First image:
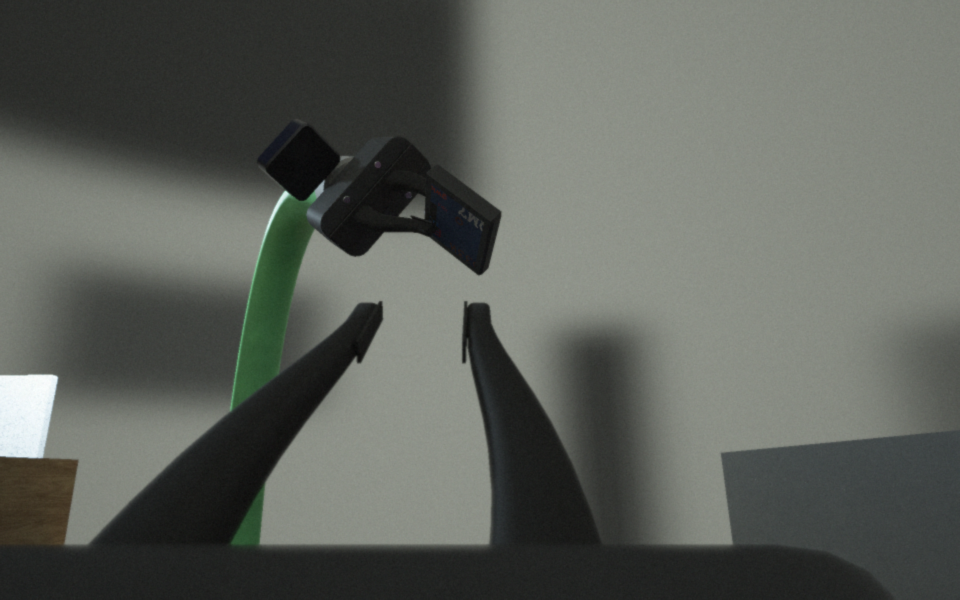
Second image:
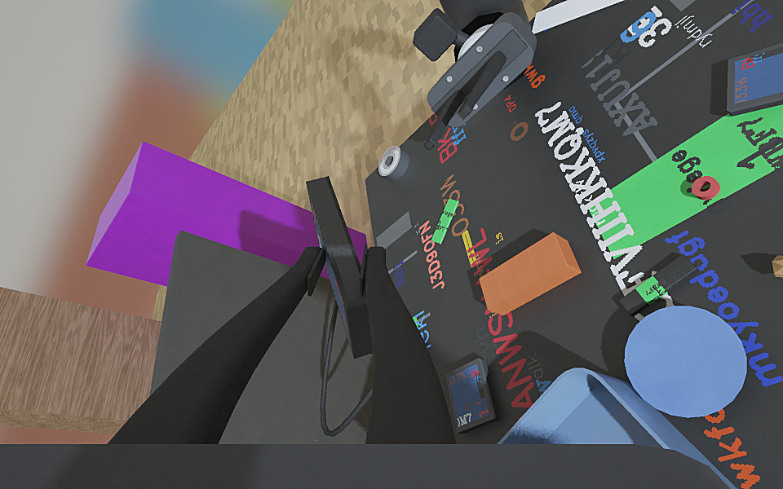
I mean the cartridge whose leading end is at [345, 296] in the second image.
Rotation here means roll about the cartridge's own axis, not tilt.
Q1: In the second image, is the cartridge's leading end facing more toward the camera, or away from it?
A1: Away
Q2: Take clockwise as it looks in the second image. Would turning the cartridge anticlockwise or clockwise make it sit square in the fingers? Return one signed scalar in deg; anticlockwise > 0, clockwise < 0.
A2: -18
